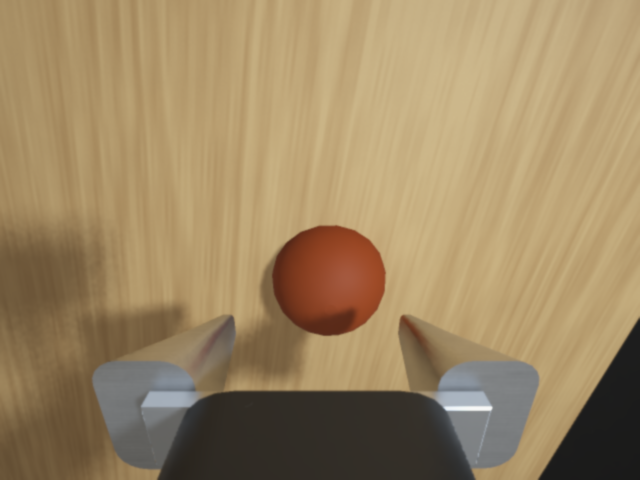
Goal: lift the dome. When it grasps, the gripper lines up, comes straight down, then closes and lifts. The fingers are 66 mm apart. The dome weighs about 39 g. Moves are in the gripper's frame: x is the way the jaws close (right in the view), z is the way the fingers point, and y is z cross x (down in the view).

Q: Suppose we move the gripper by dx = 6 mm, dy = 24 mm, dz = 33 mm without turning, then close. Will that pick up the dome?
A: No

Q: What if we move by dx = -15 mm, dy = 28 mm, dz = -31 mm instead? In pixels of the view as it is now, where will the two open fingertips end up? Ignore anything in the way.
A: (179, 446) and (368, 445)

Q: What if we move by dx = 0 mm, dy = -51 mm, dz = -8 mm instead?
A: (214, 211) and (419, 211)

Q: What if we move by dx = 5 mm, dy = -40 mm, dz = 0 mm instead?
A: (240, 233) and (423, 233)

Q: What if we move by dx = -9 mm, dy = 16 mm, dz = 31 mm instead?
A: (233, 313) and (363, 313)

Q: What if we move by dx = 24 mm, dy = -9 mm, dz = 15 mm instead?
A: (297, 285) and (448, 286)

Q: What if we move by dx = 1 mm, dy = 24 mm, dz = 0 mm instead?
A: (243, 372) and (396, 372)

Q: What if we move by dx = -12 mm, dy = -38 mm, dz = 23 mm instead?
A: (211, 217) and (367, 218)

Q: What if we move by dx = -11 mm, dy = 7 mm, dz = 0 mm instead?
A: (210, 338) and (371, 338)
